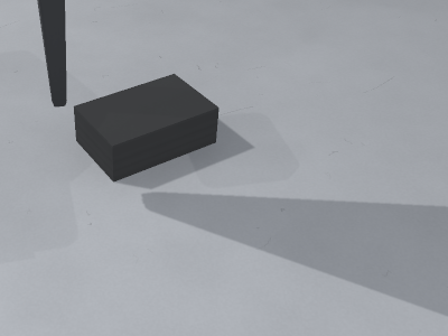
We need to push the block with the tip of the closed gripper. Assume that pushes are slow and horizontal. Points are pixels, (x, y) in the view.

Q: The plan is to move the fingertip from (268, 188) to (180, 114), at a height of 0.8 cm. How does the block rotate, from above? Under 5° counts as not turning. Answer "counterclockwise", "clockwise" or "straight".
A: counterclockwise
